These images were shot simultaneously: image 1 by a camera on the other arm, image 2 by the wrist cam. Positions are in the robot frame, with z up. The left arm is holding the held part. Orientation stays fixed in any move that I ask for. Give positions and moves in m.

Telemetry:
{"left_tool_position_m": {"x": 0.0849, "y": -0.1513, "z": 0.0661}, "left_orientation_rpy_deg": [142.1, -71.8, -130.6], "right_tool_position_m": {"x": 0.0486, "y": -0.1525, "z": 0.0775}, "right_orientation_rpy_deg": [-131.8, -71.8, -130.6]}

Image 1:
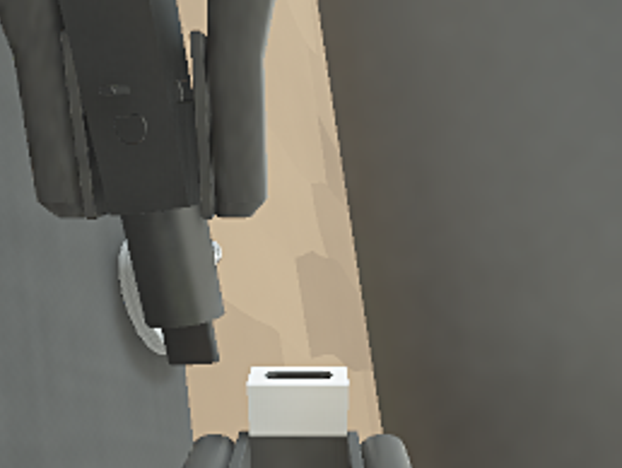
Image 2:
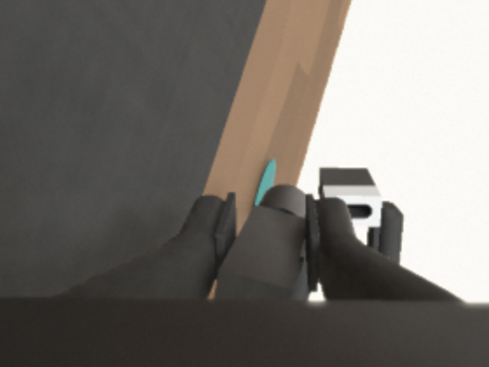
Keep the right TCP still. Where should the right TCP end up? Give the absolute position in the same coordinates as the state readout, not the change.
{"x": 0.0486, "y": -0.1525, "z": 0.0775}
